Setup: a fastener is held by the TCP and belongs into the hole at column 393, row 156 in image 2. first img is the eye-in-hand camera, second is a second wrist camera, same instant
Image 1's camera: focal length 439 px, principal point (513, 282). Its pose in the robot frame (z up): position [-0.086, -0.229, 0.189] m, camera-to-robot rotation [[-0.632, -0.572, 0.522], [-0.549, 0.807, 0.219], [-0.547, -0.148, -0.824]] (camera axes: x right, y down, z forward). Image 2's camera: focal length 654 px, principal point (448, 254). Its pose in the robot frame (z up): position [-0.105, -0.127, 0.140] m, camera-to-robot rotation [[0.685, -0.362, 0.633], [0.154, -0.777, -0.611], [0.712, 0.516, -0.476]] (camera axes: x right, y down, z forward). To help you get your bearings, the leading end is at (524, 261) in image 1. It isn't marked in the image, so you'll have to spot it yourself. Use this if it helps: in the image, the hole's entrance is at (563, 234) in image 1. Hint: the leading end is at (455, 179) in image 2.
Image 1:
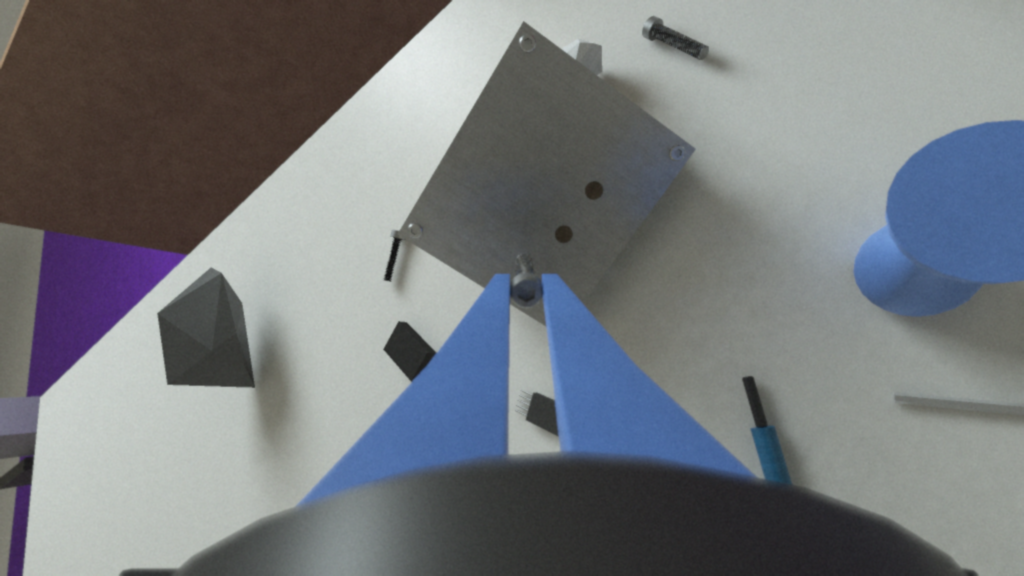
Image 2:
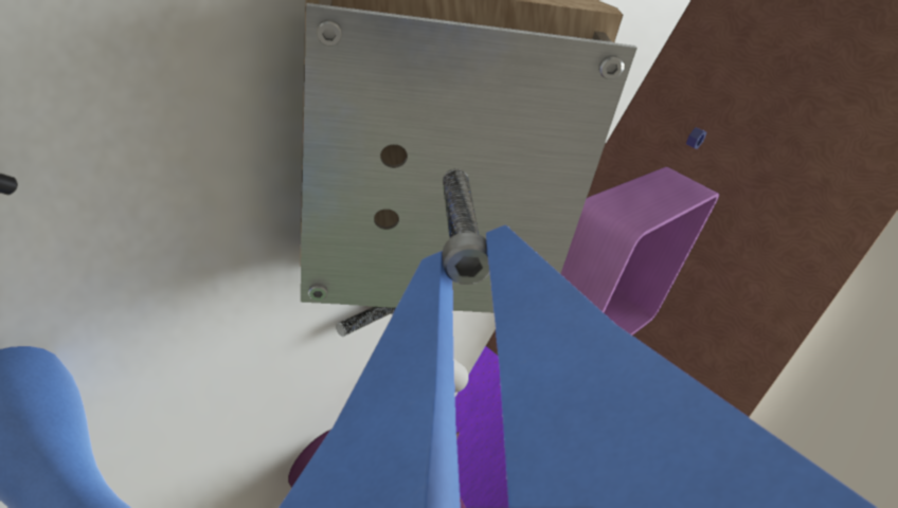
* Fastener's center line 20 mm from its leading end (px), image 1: (525, 279)
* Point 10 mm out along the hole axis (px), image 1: (566, 238)
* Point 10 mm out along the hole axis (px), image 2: (394, 176)
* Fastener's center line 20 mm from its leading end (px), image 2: (463, 229)
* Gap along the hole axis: 30.7 mm
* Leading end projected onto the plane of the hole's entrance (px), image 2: (444, 116)
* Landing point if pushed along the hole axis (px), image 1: (521, 245)
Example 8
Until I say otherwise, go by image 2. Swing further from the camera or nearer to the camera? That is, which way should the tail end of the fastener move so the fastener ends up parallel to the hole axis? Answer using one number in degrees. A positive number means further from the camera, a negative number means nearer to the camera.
3
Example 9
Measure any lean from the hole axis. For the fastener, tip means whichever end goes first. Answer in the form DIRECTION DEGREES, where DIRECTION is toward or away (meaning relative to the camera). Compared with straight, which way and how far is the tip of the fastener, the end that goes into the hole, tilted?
away 3
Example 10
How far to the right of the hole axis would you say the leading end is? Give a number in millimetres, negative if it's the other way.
14.5
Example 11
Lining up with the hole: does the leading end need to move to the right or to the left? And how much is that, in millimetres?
14.5 mm left
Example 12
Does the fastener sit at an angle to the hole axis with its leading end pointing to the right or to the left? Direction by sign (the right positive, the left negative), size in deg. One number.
1
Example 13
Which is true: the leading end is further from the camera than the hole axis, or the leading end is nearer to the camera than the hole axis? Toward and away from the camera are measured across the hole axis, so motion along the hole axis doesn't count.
Nearer
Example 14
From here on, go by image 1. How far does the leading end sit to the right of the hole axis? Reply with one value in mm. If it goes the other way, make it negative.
-17.2
